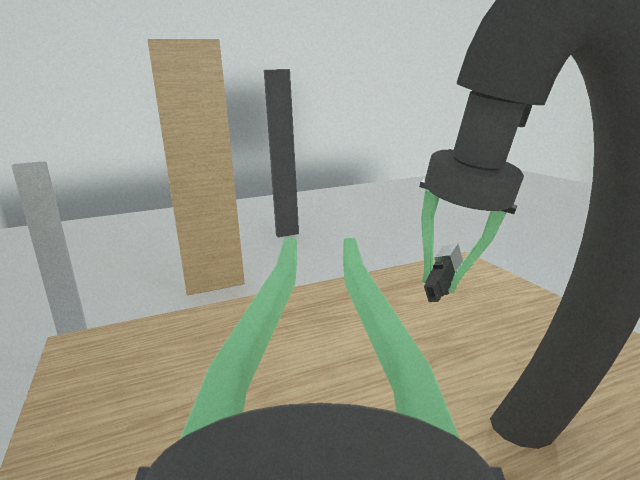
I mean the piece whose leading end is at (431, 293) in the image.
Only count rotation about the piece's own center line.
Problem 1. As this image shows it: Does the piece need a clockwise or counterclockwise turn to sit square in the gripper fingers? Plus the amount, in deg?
clockwise, 30°
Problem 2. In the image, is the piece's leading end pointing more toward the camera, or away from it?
toward
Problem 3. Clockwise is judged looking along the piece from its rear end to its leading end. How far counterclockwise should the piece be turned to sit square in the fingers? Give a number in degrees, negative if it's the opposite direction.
30
